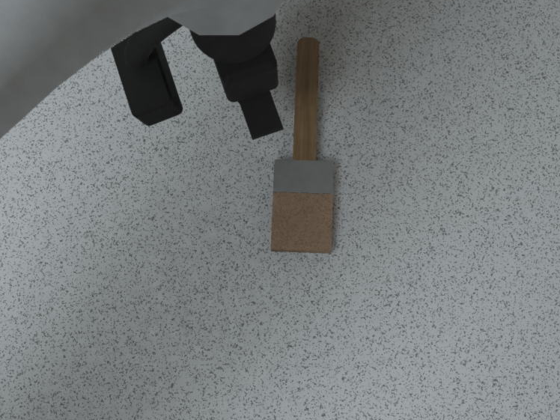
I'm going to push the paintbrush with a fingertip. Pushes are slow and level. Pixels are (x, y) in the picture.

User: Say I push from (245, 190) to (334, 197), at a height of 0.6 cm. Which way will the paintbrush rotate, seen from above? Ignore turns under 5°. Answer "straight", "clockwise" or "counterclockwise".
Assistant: counterclockwise
